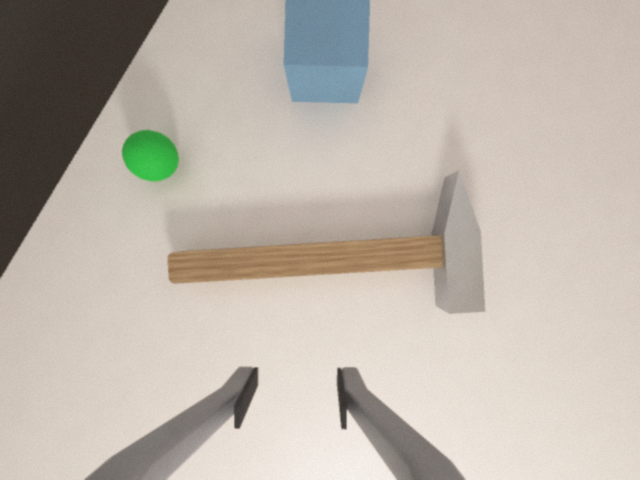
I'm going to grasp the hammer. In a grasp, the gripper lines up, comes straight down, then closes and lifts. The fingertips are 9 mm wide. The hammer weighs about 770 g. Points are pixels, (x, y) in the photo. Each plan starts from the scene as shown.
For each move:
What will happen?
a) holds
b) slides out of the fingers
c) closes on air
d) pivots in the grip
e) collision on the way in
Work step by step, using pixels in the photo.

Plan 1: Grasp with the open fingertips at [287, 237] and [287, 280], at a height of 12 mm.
Way in: clear.
The fingers overlap it by 11 mm from their tips.
Width at the pads: 27 mm
Once gripped, the pads press on it head-on.
Weight: about 770 g
Center of mass: [438, 255], 134 mm horizontally from the middle of where it's gripped
That's more twist than the pads can resist.
Answer: d

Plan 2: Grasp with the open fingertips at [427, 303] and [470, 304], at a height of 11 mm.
Way in: a finger hits the hammer at [482, 312].
Answer: e
